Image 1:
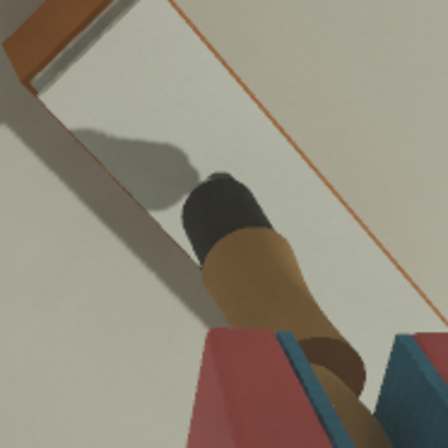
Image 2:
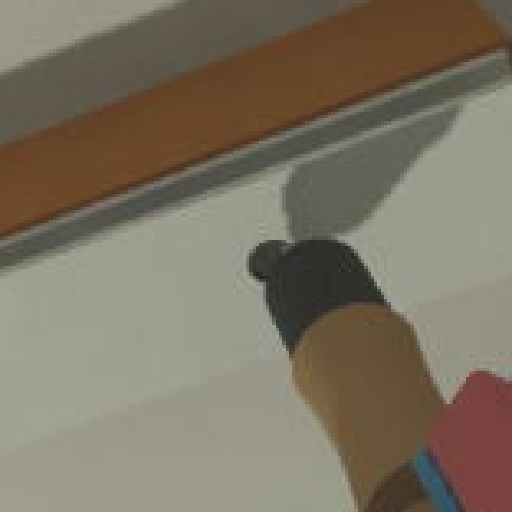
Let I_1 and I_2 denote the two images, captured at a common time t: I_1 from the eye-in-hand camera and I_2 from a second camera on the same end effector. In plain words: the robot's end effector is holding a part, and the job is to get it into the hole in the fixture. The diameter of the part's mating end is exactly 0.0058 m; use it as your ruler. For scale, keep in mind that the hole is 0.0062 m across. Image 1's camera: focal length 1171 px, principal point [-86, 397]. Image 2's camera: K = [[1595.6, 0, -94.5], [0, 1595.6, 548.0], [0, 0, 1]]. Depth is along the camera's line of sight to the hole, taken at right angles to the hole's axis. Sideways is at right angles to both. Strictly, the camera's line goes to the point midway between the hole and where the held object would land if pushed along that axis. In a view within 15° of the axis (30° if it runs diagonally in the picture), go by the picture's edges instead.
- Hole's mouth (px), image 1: [218, 188]
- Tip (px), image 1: [208, 193]
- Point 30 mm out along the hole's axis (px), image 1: [270, 253]
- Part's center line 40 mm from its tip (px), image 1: [264, 298]
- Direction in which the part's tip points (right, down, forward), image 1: [0.00, -0.54, 0.84]
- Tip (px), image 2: [300, 259]
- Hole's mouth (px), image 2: [272, 261]
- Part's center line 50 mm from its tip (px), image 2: [399, 444]
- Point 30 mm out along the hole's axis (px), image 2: [321, 374]
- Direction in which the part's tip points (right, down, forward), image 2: [0.00, -0.54, 0.84]
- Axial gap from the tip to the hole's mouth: 5 mm
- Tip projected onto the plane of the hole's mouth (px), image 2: [292, 241]
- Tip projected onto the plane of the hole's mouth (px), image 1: [200, 183]
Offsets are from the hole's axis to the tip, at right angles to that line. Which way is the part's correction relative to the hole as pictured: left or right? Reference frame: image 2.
Left
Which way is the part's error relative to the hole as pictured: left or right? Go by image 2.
Right
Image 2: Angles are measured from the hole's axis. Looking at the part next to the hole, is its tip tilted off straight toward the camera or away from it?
Its tip is tilted off away from the camera.
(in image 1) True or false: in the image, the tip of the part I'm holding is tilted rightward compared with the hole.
True
